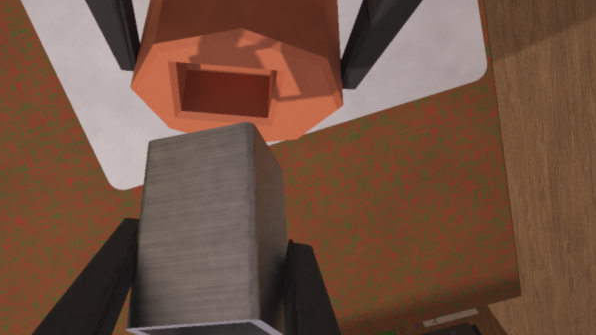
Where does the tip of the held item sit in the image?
(218, 157)

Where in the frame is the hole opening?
(225, 96)

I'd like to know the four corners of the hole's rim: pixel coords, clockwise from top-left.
(174, 65), (277, 74), (267, 123), (180, 115)

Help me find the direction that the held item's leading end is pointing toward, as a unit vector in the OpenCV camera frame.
[0.00, -0.80, 0.60]

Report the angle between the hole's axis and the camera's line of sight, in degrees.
59

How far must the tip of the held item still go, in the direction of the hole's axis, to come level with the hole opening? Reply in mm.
26.3 mm

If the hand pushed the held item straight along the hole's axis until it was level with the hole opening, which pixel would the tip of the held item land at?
(226, 79)

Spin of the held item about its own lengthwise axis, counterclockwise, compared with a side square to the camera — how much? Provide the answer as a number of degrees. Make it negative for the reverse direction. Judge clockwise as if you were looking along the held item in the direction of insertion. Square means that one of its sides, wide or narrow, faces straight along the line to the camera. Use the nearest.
+22

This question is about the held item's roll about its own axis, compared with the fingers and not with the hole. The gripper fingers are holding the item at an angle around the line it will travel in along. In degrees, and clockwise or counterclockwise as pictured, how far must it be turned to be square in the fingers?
23 degrees, clockwise

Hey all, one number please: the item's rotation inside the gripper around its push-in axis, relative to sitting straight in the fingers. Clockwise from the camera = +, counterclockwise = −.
-23°

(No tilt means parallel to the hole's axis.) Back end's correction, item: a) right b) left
b

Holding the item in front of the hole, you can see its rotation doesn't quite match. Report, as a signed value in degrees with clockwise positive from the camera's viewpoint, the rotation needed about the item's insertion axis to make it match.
+22 degrees

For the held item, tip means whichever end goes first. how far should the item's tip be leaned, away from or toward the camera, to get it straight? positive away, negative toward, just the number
-4°

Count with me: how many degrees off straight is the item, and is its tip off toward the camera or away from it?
4 degrees, away from the camera.

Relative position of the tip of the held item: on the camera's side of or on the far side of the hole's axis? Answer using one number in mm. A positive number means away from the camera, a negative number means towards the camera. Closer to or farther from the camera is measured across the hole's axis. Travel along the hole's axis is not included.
-10.4

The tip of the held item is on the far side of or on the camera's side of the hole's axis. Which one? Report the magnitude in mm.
10.4 mm to the camera's side

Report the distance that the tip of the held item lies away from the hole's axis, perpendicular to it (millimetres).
10.4
